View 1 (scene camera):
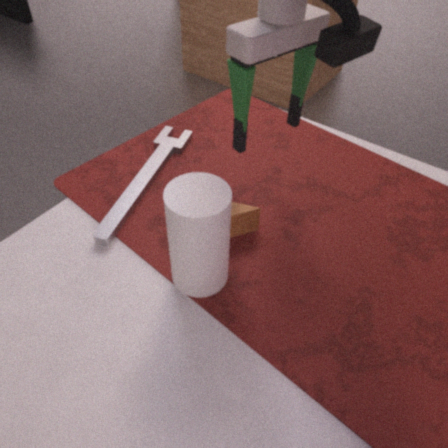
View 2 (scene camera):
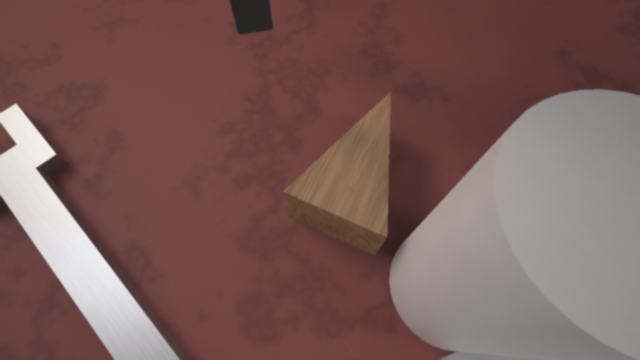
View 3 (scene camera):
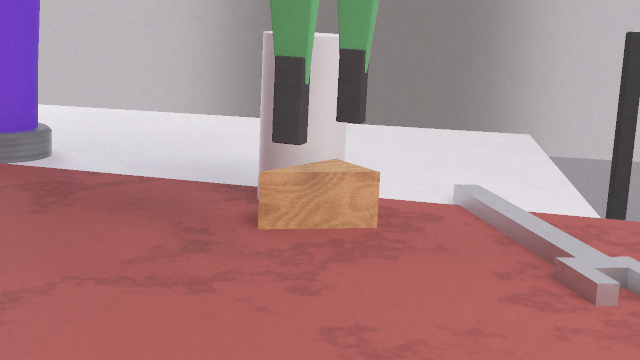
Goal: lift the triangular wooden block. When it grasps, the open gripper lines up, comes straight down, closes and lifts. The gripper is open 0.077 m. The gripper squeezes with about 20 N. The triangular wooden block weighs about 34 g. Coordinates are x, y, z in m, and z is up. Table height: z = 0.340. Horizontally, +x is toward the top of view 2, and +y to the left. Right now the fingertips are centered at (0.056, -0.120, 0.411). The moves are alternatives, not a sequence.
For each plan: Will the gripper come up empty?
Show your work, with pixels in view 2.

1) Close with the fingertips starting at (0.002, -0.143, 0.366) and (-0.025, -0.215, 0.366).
Open fingertips: (294, 115) and (445, 164)
Their height above the table: 0.026 m
Way in: clear.
The fingers overlap it by 0.008 m from their tips.
Width at the pads: 0.020 m
Once gripped, the pads press on it about 20° from head-on.
Weight: about 34 g
Center of mass: (351, 184), 0.021 m horizontally from the middle of where it's gripped
The pads can hold that.
Answer: No.

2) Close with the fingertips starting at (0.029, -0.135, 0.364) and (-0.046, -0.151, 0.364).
Open fingertips: (281, 73) and (310, 206)
Their height above the table: 0.024 m
Way in: a finger hits the triangular wooden block at (325, 197).
Answer: Yes.

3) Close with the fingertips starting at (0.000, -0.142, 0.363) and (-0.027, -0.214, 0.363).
Open fingertips: (293, 121) and (442, 170)
Their height above the table: 0.023 m
Way in: clear.
The fingers overlap it by 0.012 m from their tips.
Width at the pads: 0.021 m
Once gripped, the pads press on it about 20° from head-on.
Weight: about 34 g
Center of mass: (351, 184), 0.020 m horizontally from the middle of where it's gripped
The pads can hold that.
Answer: No.
